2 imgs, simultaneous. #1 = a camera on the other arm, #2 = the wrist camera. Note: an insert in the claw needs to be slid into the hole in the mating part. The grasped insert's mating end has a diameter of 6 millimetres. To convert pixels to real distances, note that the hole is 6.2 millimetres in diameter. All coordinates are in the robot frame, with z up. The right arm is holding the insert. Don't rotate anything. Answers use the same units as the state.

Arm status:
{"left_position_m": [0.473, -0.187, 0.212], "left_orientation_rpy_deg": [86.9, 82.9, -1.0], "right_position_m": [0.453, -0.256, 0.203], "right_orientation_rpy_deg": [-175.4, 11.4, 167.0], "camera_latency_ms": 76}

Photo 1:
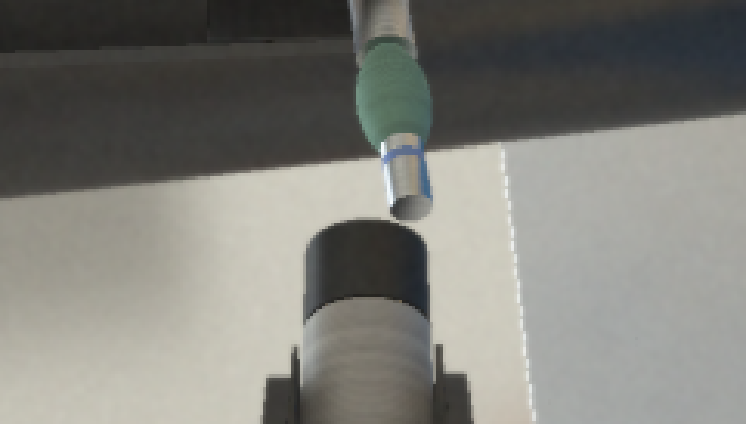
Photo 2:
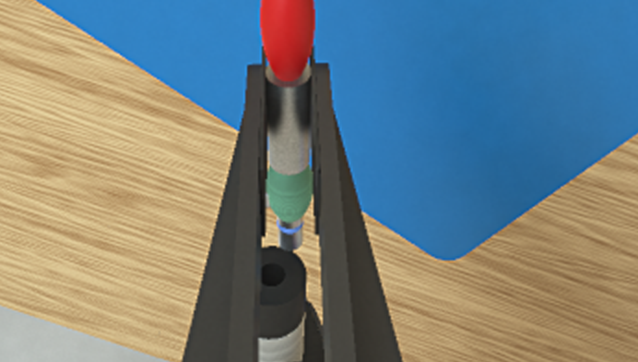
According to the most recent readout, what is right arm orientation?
[-175.4, 11.4, 167.0]
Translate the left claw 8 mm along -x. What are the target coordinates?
[0.465, -0.187, 0.212]
